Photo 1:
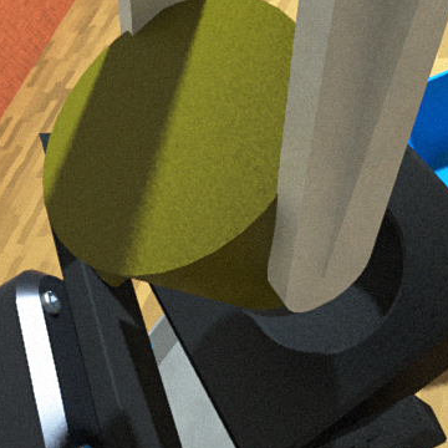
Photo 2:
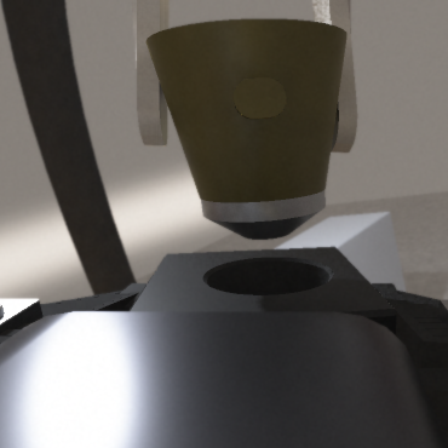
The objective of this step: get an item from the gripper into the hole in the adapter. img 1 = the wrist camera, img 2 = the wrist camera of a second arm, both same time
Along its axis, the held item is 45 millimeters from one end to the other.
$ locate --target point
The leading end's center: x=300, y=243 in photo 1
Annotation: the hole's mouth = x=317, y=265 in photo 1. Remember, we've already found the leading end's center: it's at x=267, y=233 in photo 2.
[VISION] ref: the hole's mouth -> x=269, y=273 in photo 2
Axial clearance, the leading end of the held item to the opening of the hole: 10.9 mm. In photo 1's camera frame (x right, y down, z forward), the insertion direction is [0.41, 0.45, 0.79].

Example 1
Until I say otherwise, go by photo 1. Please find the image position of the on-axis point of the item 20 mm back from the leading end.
x=250, y=197

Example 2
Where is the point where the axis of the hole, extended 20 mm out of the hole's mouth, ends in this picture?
x=278, y=227

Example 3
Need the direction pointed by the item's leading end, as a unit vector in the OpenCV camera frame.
[0.46, 0.47, 0.75]

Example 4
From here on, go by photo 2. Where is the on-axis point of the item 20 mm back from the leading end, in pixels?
x=259, y=155

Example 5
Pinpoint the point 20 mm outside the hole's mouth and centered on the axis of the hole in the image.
x=266, y=199

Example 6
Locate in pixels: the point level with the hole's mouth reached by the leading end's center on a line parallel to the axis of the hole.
x=268, y=272

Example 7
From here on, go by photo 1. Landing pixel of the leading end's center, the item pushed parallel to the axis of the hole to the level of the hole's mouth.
x=320, y=263

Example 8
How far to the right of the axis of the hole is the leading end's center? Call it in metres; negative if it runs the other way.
+0.0005

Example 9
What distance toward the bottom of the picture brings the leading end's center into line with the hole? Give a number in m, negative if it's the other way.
+0.0003

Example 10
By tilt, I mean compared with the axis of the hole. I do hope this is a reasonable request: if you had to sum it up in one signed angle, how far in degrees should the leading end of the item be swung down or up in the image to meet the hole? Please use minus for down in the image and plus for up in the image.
+2°

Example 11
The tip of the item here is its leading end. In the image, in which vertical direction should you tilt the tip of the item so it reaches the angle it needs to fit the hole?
Up

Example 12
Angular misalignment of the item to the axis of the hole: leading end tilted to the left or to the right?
right

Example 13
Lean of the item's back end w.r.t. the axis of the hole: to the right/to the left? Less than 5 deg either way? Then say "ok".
ok
